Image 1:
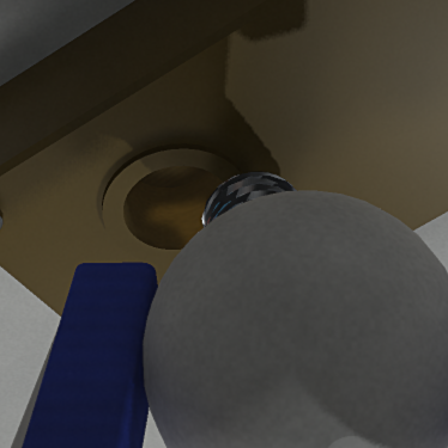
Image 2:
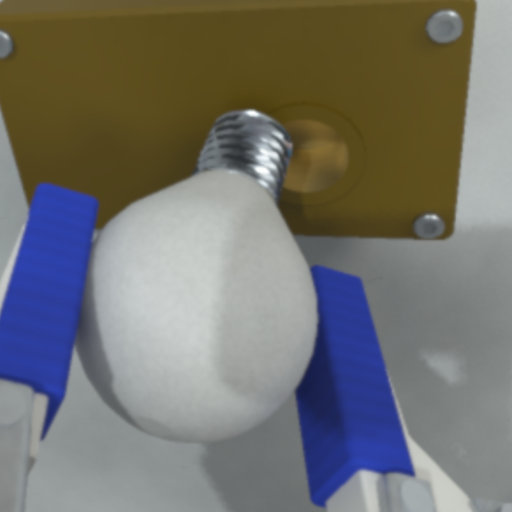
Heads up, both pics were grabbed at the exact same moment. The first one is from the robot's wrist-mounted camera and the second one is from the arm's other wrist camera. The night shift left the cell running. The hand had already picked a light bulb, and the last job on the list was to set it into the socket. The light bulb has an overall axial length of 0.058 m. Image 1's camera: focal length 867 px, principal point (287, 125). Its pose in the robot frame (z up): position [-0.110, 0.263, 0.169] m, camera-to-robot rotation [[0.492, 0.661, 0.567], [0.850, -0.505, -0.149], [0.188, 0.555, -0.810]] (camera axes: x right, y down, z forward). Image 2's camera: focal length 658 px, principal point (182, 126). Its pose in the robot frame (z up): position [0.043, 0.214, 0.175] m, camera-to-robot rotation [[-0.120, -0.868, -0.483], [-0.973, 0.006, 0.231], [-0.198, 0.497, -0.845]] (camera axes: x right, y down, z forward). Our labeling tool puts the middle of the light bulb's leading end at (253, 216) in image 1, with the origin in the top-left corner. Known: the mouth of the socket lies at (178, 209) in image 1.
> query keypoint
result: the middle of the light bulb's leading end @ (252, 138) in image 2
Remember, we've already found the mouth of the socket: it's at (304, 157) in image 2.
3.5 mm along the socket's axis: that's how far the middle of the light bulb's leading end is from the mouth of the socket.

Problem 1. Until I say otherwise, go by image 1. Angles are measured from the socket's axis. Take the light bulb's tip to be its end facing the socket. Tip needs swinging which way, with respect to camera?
Toward the camera.
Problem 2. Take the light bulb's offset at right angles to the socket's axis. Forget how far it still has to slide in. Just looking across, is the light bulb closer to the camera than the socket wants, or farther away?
farther away
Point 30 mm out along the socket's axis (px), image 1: (197, 350)
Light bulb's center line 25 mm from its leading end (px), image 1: (283, 292)
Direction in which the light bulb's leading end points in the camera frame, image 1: [-0.20, -0.31, 0.93]
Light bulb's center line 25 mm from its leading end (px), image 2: (218, 237)
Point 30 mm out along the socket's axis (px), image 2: (297, 254)
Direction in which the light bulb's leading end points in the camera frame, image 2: [0.31, -0.67, 0.67]
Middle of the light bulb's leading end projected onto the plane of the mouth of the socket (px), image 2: (253, 130)
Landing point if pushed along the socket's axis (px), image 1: (250, 203)
